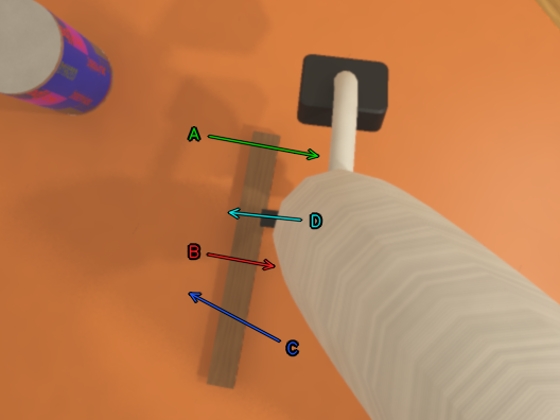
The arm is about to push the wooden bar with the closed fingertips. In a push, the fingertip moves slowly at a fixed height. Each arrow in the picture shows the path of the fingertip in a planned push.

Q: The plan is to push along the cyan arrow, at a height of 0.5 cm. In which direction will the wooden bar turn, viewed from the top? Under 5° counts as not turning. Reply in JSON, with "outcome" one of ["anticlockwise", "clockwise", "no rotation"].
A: {"outcome": "anticlockwise"}
